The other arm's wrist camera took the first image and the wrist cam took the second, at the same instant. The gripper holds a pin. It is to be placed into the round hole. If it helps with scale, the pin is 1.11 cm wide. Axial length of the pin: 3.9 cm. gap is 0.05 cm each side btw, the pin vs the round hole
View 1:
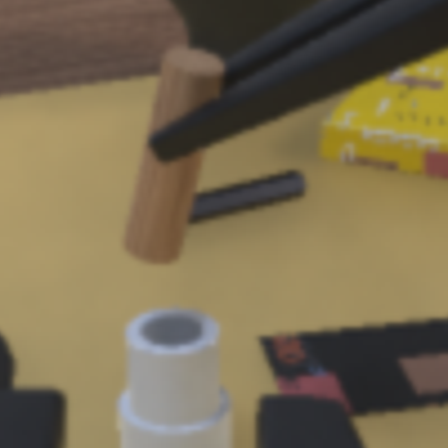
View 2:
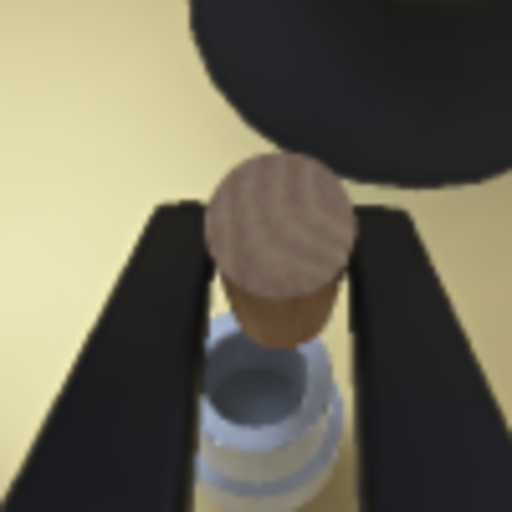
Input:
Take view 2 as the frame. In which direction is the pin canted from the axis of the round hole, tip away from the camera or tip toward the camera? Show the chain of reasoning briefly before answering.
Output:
If it were straight, the pin would be seen about 21° from end-on
It's seen about 8° from end-on
Its rear end leans 21 - 8 = 13° toward the camera, so its tip points away from the camera
=> Away

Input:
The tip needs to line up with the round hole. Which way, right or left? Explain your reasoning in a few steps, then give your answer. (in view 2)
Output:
Tip at [282, 296], round hole at [255, 377]
Gap along the axis ≈ 15.6 mm
Pushed straight in, it lands at [281, 344]
Its miss has a component of 25.7 px right
Scale that way ≈ 8.69 px/mm
Offset = 25.7 / 8.69 = 3.0 mm
=> Left

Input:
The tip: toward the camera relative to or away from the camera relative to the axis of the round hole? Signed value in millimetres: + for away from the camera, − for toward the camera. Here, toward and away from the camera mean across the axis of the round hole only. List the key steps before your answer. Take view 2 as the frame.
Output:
View 2: tip at [282, 296], round hole at [255, 377]
View 1: tip at [151, 248], round hole at [172, 329]
Let g be the gap along the axis, d the offset away from view 2's camera, and s the offset to the right in view 2
s ≈ 3.0 mm
In view 2 it looks 8.3 mm out along the axis: 0.3 g + 0.95 d - 0.03 s = 8.3
In view 1 it looks 15.2 mm out along the axis: 0.87 g + 0.06 d + 0.49 s = 15.2
Solving: g = 15.5 mm, d = 3.9 mm
=> +3.9
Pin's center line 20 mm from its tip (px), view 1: [173, 154]
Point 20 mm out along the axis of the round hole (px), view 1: [170, 235]
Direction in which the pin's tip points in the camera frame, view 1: [-0.21, 0.87, 0.44]
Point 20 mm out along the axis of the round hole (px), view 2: [253, 317]
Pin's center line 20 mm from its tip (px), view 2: [281, 265]
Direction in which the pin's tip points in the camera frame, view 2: [-0.02, 0.33, 0.94]
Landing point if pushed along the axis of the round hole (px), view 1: [153, 321]
